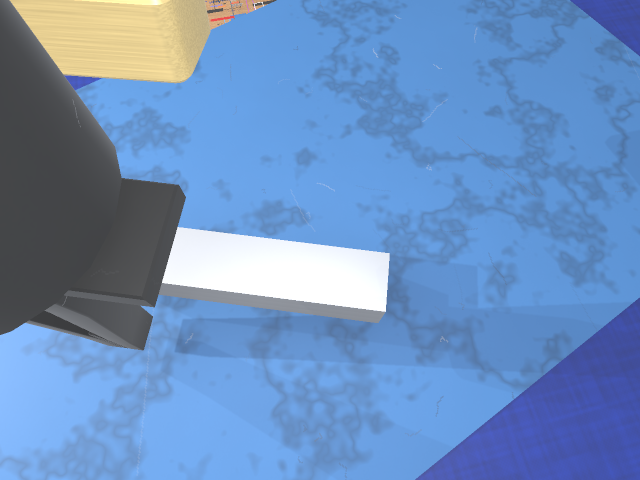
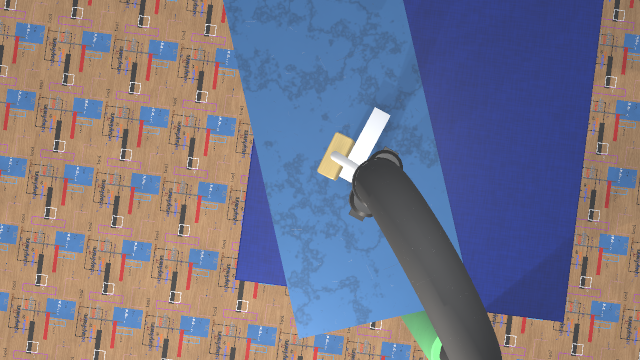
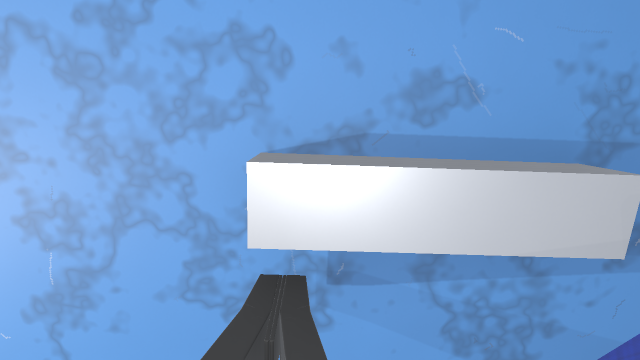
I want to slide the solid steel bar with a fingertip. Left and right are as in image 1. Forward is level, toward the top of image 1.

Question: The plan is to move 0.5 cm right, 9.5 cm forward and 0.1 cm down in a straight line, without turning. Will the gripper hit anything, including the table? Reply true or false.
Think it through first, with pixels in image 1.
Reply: Path of the gripper's tip: (130, 330) to (171, 154)
Height above the table: 1.6 cm to 1.4 cm
After 1.5 cm, a finger hits the solid steel bar at (132, 277).
Answer: true
